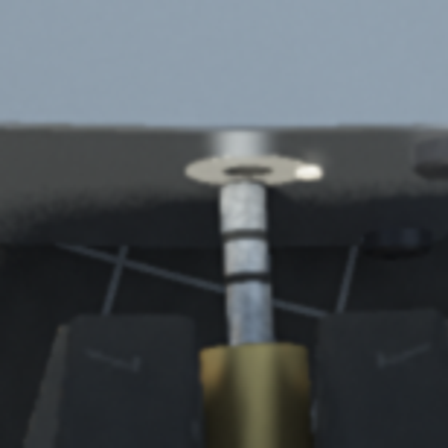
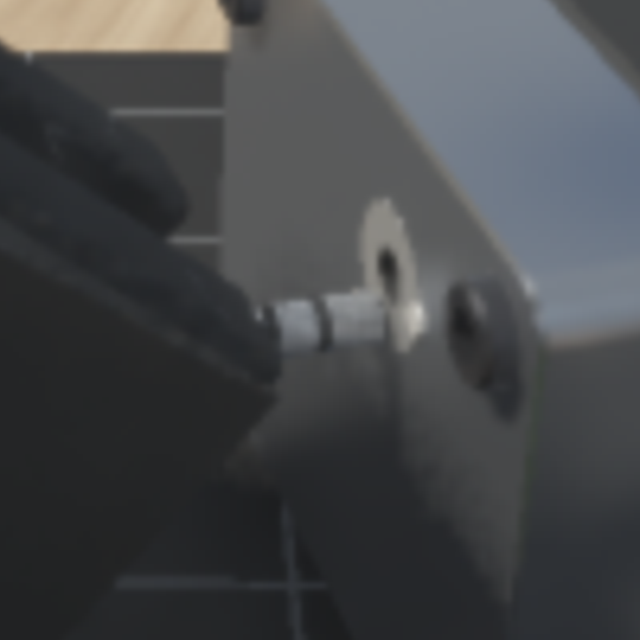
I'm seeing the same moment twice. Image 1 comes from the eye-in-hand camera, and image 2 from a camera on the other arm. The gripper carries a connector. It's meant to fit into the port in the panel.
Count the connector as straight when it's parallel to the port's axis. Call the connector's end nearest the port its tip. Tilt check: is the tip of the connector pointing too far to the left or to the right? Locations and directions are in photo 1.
left

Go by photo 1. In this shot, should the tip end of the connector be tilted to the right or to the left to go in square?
It should be tilted to the right.

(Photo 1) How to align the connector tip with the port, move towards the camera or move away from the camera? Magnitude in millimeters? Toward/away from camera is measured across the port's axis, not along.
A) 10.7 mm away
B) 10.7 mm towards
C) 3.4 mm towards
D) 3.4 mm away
C

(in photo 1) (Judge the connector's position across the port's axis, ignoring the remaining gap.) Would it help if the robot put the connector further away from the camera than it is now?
No

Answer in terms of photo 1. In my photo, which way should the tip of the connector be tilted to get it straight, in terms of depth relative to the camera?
Toward the camera

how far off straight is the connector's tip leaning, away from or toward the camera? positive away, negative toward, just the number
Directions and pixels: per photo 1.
+3°
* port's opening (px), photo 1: (248, 170)
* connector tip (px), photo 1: (242, 183)
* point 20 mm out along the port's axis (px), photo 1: (255, 423)
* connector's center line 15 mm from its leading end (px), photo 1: (253, 364)
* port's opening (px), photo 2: (390, 275)
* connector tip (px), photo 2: (381, 315)
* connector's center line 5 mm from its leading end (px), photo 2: (311, 326)
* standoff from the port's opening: 0.2 mm
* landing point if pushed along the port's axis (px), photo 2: (385, 315)
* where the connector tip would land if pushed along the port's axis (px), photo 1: (241, 180)

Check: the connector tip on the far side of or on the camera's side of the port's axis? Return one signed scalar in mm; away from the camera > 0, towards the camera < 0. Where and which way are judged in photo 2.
2.4

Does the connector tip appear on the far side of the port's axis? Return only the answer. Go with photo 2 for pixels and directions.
yes
